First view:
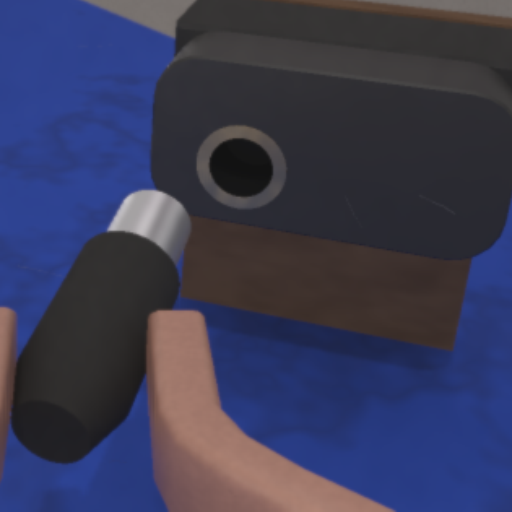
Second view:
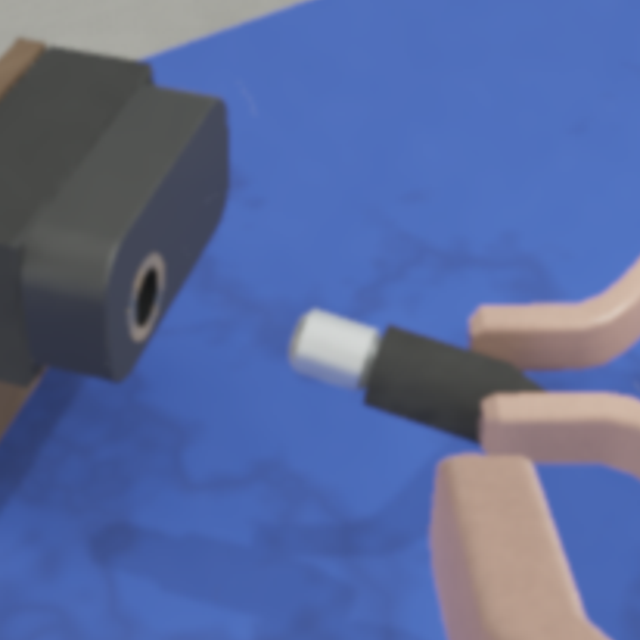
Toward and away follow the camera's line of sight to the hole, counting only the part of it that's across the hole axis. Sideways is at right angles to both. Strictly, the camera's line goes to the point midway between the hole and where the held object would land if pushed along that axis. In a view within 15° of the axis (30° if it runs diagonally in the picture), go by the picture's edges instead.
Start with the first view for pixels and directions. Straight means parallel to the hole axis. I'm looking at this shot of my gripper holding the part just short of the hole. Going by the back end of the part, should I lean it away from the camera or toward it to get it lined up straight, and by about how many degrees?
Toward the camera, 7°

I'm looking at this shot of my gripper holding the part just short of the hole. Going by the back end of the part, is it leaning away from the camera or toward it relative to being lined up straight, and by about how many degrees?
Away from the camera, 7°

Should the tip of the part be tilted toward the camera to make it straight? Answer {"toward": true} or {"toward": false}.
{"toward": false}

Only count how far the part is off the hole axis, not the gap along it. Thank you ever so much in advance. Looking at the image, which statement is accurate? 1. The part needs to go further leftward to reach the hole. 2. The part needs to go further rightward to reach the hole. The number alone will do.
2

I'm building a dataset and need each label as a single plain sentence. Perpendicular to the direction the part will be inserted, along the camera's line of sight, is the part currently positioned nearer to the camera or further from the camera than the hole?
It is positioned nearer to the camera.

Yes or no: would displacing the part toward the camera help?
No
